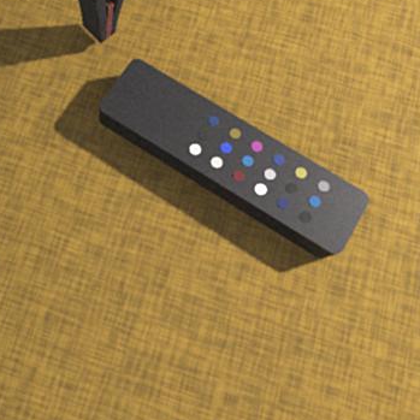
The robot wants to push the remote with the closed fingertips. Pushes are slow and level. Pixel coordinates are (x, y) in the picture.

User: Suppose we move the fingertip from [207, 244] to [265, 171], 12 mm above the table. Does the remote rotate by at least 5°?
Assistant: Yes.

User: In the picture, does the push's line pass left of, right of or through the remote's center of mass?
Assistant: Right of it

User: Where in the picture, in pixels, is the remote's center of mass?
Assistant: [227, 156]

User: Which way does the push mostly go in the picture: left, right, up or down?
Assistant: up
